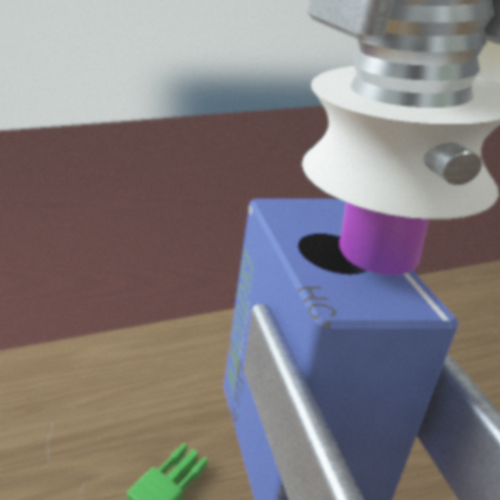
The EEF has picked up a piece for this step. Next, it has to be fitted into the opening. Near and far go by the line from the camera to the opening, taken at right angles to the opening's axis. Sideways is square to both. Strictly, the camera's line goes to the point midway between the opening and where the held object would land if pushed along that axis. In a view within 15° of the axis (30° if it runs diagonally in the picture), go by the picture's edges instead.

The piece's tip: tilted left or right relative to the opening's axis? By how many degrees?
Right, 3°
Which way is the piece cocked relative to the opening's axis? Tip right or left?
Right
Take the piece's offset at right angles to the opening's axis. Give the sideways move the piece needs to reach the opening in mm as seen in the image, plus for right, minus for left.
-7 mm
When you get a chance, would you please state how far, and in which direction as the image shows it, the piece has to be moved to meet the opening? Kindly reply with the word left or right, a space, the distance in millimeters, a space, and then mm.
left 7 mm
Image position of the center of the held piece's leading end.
[377, 253]
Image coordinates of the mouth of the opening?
[333, 252]
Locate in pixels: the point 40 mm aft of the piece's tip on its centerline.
[422, 17]
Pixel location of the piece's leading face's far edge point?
[381, 236]
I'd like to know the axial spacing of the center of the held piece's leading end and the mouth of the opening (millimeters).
3 mm
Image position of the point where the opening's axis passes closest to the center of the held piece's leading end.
[336, 241]
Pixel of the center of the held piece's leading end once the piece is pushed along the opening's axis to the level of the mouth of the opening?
[374, 265]
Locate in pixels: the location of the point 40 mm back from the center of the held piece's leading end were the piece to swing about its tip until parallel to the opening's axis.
[442, 17]
